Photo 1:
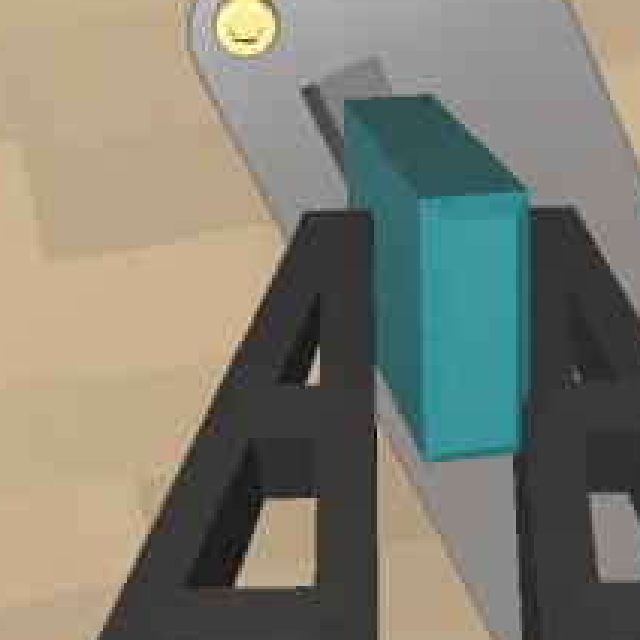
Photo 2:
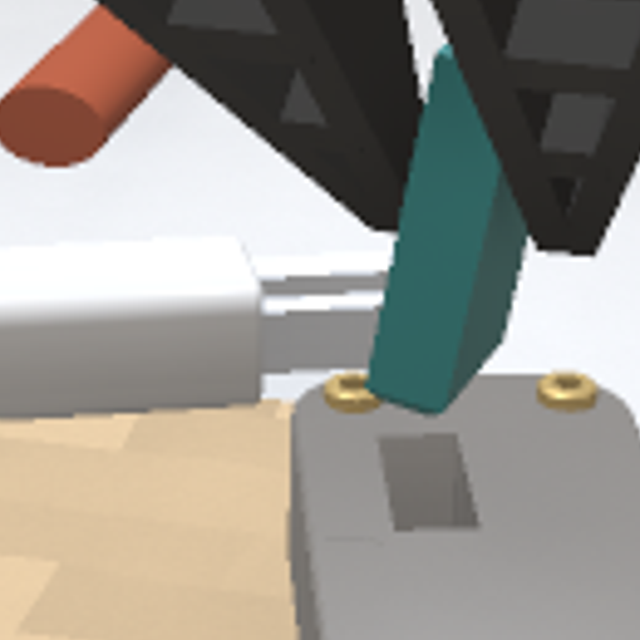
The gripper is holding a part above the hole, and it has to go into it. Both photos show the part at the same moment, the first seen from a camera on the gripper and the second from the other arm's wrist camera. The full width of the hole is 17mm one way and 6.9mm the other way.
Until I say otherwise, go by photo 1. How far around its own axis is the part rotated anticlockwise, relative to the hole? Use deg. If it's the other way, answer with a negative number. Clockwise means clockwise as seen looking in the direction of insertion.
-24

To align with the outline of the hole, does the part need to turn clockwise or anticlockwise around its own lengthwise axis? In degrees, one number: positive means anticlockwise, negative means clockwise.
24

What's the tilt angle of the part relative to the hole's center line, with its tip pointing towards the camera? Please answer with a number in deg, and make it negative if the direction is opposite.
-2

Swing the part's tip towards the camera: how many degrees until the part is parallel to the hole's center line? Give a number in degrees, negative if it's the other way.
2

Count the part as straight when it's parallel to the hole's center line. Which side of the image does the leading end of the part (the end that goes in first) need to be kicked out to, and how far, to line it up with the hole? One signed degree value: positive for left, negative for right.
-9°
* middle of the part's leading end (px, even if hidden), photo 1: x=387, y=199
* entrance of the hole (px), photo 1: x=381, y=162
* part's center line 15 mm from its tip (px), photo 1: x=428, y=259
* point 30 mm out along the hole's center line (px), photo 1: x=399, y=306
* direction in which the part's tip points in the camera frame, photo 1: [-0.18, -0.27, 0.94]
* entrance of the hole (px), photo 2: x=426, y=480
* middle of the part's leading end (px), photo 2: x=433, y=376
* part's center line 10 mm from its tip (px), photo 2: x=458, y=263
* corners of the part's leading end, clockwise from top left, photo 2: x=434, y=339, x=483, y=354, x=431, y=416, x=379, y=400
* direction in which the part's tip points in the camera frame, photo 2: [-0.18, 0.87, 0.47]
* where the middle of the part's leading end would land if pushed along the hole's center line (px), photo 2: x=427, y=480
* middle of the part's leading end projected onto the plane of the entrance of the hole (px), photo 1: x=382, y=161
